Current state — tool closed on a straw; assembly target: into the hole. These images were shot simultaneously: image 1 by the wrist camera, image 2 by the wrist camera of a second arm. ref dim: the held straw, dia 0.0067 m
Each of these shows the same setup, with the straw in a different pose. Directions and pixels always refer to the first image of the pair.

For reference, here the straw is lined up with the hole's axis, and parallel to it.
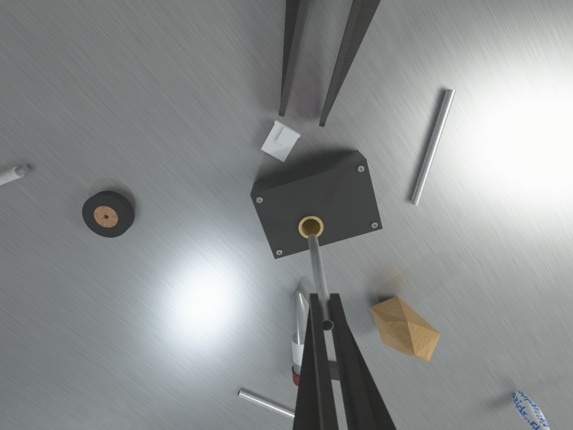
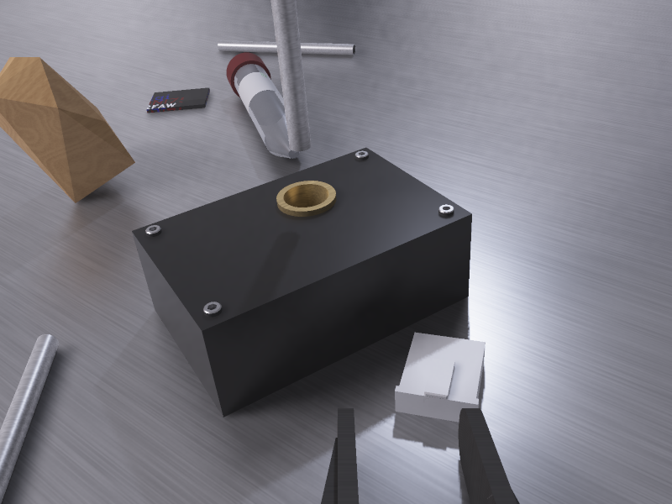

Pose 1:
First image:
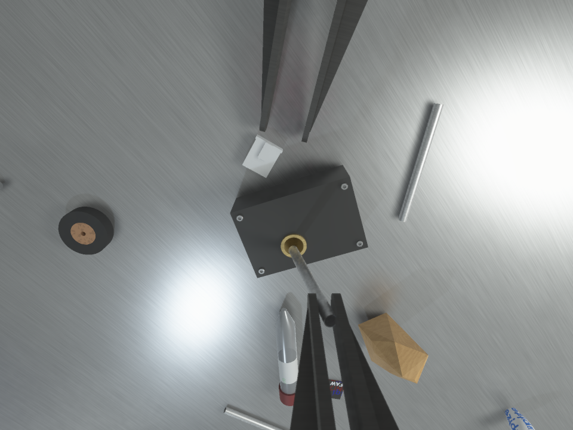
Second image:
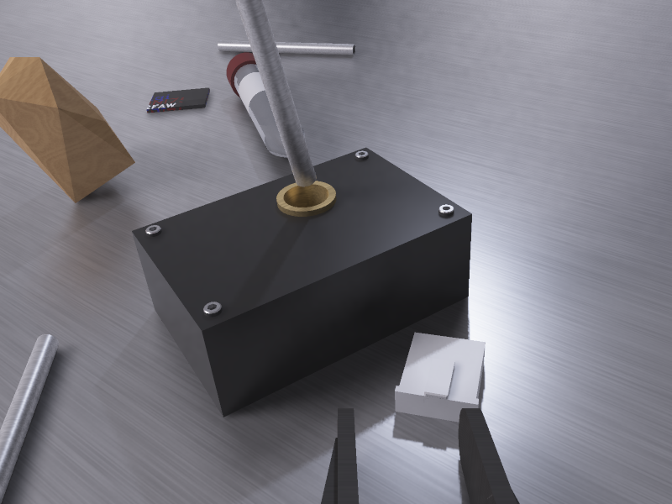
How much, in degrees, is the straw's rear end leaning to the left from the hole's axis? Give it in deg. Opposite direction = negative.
-10

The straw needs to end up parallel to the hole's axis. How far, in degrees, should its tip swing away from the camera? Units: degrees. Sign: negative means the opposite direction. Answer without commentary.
-7
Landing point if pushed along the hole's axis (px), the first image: [292, 246]
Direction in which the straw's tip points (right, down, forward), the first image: [-0.17, -0.26, 0.95]
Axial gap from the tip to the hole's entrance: 0.56 cm

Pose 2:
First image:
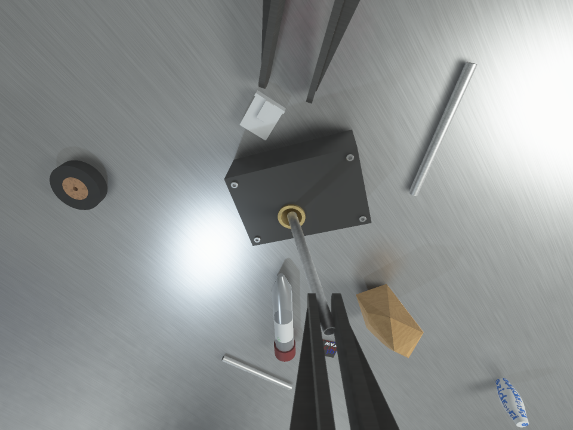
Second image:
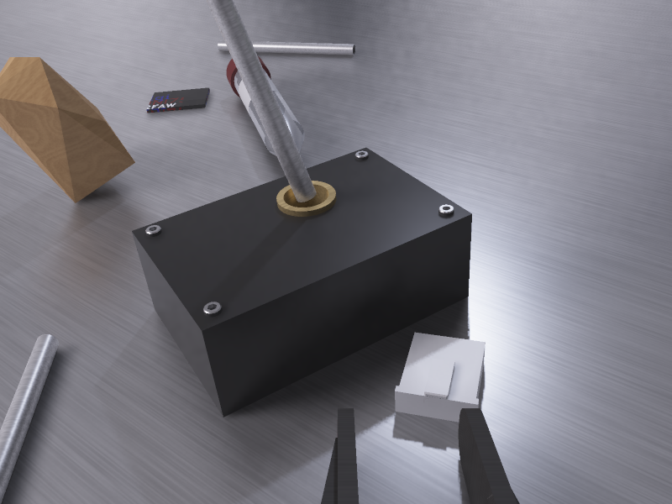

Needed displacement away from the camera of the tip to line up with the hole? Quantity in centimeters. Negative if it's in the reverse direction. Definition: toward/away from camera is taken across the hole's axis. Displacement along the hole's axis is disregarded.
0.22

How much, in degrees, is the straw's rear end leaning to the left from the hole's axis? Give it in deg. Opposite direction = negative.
-15

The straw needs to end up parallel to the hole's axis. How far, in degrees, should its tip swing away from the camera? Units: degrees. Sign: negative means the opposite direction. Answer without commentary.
4
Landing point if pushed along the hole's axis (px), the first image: [291, 214]
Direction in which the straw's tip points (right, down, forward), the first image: [-0.19, -0.60, 0.77]
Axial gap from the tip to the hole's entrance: 0.11 cm

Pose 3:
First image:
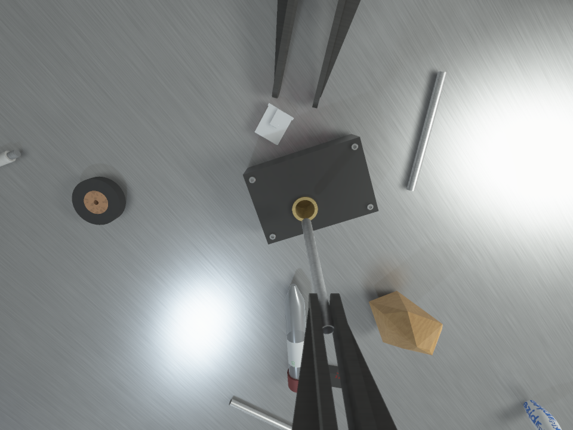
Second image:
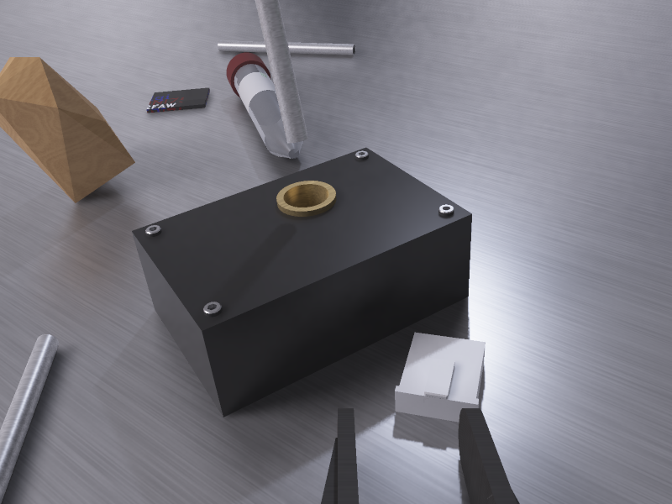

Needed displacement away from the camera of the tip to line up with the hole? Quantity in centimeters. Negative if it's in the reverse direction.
-0.41

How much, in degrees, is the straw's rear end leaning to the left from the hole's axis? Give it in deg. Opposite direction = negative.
-1

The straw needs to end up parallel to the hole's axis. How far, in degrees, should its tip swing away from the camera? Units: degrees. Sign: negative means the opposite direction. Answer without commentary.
16
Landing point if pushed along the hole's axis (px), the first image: [304, 214]
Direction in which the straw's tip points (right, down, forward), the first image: [-0.06, -0.54, 0.84]
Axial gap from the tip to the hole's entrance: 1.77 cm
